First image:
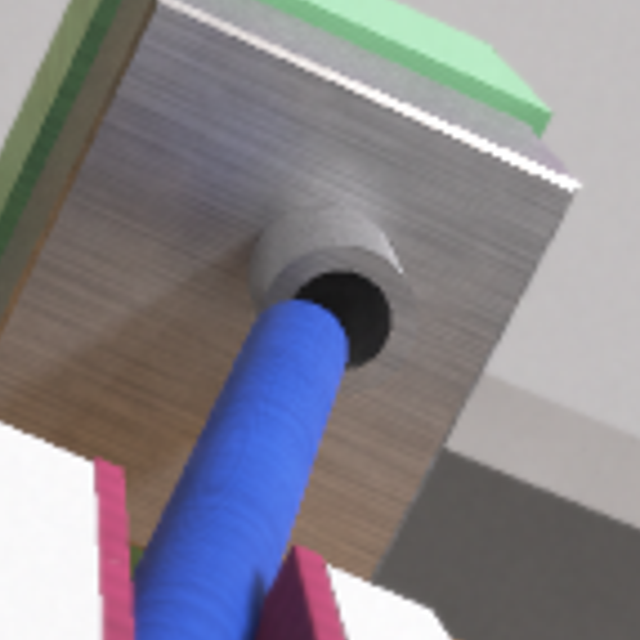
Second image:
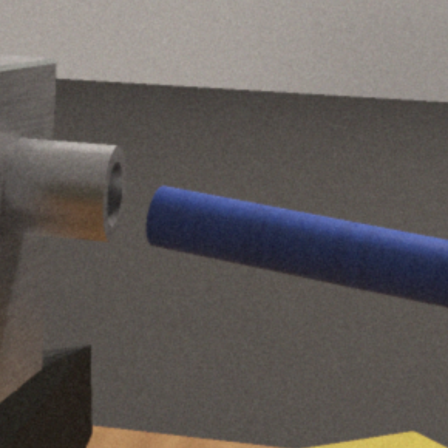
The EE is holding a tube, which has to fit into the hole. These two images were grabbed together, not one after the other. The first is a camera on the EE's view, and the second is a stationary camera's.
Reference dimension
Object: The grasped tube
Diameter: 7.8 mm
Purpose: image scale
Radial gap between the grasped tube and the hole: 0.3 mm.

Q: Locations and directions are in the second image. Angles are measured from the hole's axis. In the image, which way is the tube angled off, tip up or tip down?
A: Tip up

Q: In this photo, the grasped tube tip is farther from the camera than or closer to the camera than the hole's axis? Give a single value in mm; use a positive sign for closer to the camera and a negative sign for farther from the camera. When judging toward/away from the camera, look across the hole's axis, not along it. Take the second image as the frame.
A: 3.2

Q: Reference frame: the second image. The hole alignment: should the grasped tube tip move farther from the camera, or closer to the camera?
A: Farther

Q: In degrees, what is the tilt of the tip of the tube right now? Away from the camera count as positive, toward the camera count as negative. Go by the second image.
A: +10°

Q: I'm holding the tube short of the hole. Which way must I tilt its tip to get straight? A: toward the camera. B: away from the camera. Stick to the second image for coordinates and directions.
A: A
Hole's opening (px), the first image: (339, 321)
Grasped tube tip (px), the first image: (296, 349)
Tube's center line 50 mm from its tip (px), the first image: (198, 595)
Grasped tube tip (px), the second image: (158, 216)
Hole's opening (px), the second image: (114, 193)
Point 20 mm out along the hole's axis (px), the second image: (268, 207)
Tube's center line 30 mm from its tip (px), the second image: (389, 262)
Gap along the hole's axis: 6.7 mm
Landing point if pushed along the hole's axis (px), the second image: (107, 211)
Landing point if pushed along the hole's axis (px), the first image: (289, 323)

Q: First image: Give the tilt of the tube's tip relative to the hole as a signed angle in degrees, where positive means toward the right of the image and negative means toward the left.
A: +11°

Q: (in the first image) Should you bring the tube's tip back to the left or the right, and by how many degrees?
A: The left, 11°
